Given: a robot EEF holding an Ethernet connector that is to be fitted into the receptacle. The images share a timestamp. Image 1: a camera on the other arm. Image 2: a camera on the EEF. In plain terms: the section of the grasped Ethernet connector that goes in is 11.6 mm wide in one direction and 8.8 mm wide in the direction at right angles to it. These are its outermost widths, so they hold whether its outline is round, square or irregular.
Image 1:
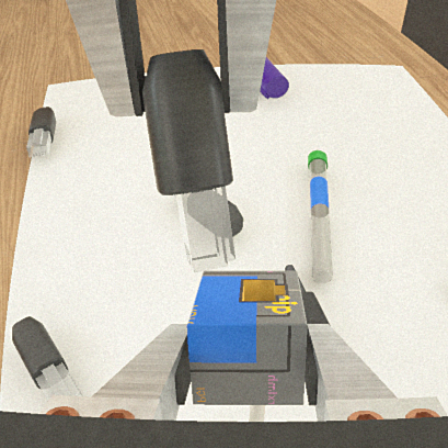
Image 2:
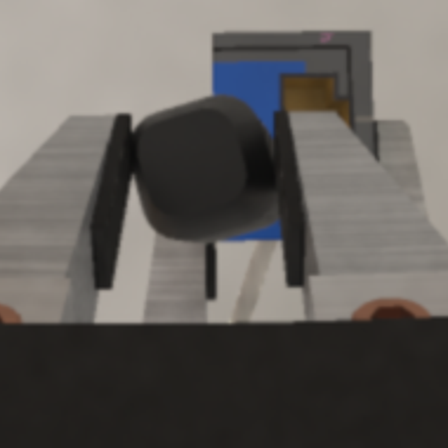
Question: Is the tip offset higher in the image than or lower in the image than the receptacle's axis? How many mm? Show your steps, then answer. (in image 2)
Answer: Tip at x=239, y=188, receptacle at x=309, y=119
Gap along the axis ≈ 9.9 mm
Pushed straight in, it lands at x=238, y=189
Its miss has a component of 69.8 px down in the image
Scale that way ≈ 6.98 px/mm
Offset = 69.8 / 6.98 = 10.0 mm
=> Lower, 10.0 mm
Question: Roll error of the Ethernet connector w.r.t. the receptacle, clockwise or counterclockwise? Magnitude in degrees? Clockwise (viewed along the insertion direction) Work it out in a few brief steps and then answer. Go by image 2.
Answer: Across its tip, its midline runs from x=207, y=198 to x=270, y=179
Matched to the receptacle, that would run from x=206, y=189 to x=271, y=188
So it's rolled about 15° counterclockwise
=> Counterclockwise, 15°
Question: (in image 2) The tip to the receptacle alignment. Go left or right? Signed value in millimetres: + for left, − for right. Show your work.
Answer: Tip at x=239, y=188, receptacle at x=309, y=119
Gap along the axis ≈ 9.9 mm
Pushed straight in, it lands at x=238, y=189
Its miss has a component of 71.2 px left
Scale that way ≈ 6.99 px/mm
Offset = 71.2 / 6.99 = 10.2 mm
=> -10.2
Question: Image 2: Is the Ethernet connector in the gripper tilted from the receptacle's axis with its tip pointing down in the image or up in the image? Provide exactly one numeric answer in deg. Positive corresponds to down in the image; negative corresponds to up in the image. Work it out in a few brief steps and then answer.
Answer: Tip at x=239, y=188
30 mm back along its center line: x=206, y=170
If it were straight, that would be at x=241, y=185
The difference has a component of 15.1 px up in the image
At about 9.32 px/mm, that's 15.1 / 9.32 = 1.6 mm
Its back end leans asin(1.6 / 30) = 3° that way, so its tip points down in the image
=> +3
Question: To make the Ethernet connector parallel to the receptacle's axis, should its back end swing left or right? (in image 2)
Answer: Right
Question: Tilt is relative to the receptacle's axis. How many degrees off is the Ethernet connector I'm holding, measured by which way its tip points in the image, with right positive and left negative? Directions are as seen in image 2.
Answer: 7°
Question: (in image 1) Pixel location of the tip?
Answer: x=206, y=262
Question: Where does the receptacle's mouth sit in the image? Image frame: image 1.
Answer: x=259, y=289
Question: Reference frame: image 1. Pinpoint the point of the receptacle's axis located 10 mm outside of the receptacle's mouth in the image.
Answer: x=259, y=246
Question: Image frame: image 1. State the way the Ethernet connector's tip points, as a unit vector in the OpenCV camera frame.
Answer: [0.12, 0.93, 0.33]
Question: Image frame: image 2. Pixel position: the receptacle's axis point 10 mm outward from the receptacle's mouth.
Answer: x=314, y=114
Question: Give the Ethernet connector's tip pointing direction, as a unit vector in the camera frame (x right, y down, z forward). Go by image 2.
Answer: [0.12, 0.18, 0.98]
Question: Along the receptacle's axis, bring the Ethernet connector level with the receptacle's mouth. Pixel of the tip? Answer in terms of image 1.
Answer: x=208, y=308
